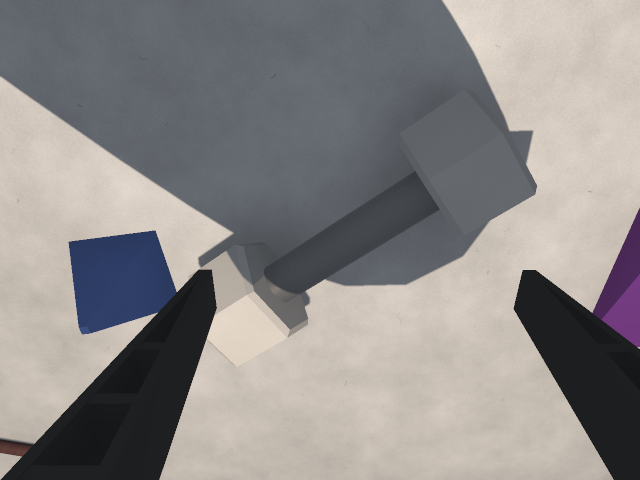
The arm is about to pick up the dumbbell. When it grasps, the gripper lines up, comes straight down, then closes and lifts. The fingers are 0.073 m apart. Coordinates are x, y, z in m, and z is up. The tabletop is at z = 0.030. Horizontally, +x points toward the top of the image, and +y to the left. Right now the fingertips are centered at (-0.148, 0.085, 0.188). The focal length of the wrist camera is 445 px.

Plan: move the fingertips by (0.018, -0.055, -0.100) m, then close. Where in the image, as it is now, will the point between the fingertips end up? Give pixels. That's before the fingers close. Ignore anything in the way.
(478, 124)

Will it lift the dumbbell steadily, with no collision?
No.
